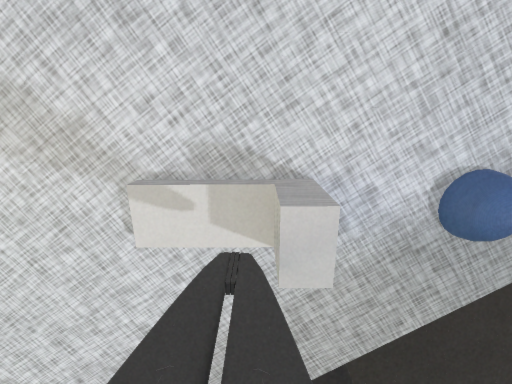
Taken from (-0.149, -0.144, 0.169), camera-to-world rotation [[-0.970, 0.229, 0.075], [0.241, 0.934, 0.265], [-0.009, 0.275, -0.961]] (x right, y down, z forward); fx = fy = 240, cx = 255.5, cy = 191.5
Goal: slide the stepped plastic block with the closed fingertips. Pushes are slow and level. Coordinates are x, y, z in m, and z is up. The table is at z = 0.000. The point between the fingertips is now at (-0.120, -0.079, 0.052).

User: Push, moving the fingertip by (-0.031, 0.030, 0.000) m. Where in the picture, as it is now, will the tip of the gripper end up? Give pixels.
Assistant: (301, 290)

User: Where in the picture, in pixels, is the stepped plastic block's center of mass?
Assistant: (252, 219)

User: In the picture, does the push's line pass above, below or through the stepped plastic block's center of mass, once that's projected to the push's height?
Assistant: Below it

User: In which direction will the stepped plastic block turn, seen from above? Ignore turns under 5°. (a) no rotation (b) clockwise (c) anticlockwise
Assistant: c

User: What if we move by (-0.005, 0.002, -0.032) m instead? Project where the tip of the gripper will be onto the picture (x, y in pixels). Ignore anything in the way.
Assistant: (247, 232)

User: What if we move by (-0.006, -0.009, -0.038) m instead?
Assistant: (246, 214)
